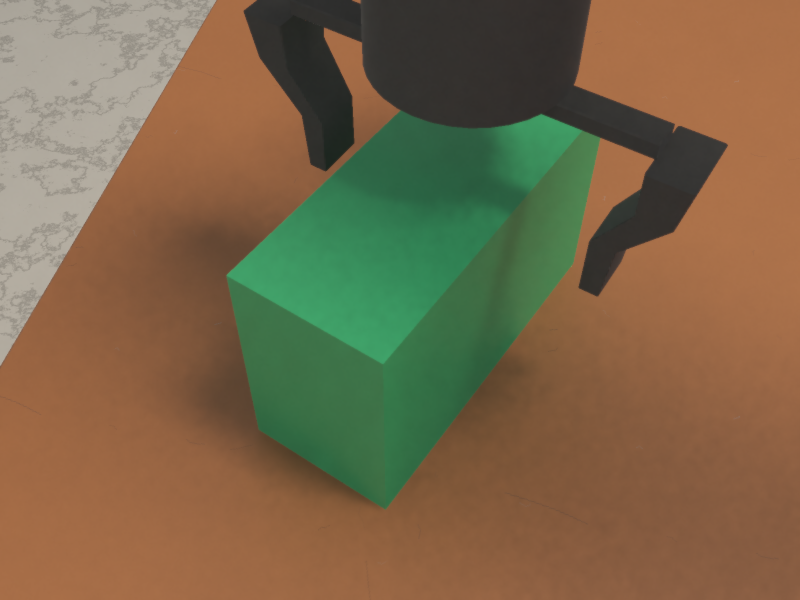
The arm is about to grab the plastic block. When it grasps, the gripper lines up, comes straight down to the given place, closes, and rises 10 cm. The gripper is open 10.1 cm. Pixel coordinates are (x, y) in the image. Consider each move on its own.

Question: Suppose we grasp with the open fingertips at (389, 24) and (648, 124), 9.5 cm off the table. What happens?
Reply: The fingers miss it, and close on air.

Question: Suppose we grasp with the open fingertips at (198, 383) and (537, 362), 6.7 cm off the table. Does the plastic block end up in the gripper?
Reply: No.

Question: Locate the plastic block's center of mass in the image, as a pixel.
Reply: (429, 268)

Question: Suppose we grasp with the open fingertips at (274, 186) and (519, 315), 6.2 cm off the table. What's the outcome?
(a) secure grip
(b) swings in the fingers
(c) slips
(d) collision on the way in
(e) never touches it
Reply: a

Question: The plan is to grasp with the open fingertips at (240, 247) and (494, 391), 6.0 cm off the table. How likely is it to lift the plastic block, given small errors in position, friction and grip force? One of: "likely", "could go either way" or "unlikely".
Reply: likely

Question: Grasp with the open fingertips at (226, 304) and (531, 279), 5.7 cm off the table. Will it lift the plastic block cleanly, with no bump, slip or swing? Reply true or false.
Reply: false
